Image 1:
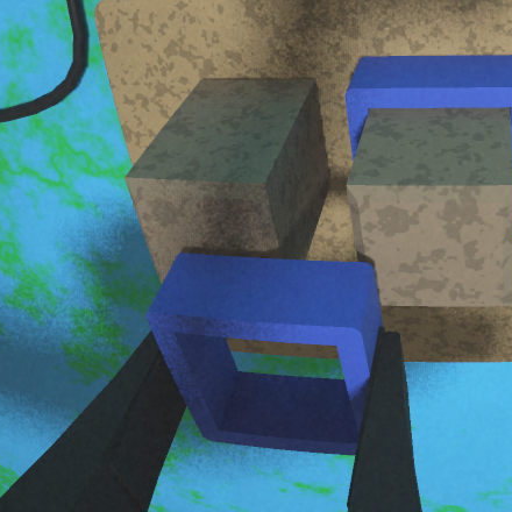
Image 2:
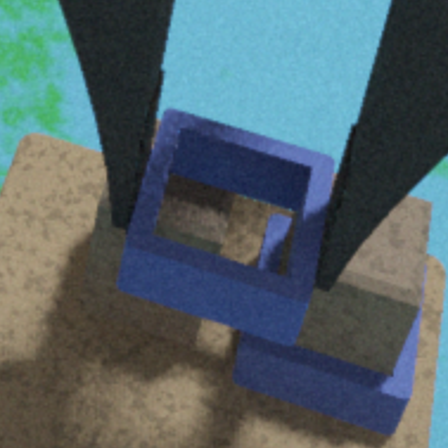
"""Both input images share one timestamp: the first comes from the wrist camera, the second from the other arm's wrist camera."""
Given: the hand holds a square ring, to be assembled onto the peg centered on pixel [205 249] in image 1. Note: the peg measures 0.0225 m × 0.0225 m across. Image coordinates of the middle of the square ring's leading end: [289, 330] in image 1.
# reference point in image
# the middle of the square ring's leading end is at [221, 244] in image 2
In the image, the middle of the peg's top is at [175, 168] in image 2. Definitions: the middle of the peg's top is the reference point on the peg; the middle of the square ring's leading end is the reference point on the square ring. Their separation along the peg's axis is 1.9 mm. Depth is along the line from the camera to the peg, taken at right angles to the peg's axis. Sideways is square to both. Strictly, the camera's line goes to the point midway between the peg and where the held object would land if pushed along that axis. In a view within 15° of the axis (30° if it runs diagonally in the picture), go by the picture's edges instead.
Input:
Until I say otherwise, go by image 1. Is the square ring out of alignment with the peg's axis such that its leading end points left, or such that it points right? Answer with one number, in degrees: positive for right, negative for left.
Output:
0

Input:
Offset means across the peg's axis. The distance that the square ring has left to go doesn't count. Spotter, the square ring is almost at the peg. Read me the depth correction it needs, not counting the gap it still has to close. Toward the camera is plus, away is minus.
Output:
+7.4 mm

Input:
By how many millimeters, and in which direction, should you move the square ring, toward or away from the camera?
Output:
7.4 mm toward the camera

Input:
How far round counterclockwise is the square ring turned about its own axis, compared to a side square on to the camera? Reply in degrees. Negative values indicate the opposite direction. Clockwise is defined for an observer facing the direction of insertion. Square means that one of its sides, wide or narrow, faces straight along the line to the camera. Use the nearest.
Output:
22
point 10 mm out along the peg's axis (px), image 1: [183, 295]
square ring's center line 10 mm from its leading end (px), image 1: [274, 379]
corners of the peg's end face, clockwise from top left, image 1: [132, 193], [252, 199], [278, 300], [166, 291]
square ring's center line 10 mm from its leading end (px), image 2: [230, 209]
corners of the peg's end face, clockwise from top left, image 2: [135, 113], [237, 144], [217, 228], [110, 194]
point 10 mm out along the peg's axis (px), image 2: [183, 133]
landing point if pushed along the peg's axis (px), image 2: [219, 251]
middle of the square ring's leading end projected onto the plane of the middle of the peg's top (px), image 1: [291, 321]
